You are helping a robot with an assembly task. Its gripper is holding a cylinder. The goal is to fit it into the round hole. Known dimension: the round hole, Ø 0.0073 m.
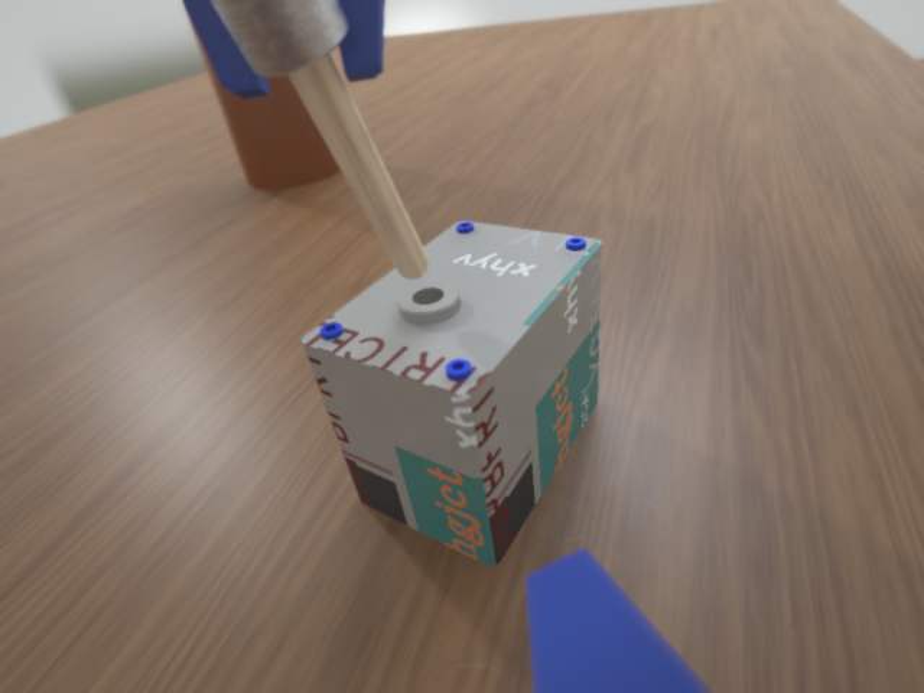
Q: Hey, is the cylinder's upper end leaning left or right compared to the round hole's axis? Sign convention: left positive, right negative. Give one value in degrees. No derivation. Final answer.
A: 12
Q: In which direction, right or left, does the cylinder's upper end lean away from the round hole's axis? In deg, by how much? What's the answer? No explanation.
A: Left, 12 degrees
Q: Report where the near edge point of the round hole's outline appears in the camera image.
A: x=429, y=304
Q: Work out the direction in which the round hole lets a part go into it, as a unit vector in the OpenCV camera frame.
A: [0.13, 0.80, 0.58]
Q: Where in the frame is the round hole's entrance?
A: x=428, y=295
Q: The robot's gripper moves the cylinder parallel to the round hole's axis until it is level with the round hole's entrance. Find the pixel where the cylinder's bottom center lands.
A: x=422, y=296
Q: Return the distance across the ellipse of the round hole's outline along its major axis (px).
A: 33 px
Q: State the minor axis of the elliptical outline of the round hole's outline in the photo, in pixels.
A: 16 px
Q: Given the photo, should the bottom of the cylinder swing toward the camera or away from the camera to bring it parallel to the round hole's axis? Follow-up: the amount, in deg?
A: Toward, 15 degrees
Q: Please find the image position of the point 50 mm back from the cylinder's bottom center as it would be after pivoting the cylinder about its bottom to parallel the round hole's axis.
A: x=364, y=2
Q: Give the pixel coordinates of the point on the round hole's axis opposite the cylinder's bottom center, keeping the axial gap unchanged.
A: x=423, y=273
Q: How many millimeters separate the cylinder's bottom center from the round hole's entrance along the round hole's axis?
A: 5.7 mm
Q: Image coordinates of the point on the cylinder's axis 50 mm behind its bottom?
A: x=297, y=41
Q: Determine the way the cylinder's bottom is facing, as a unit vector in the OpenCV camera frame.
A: [0.29, 0.57, 0.77]
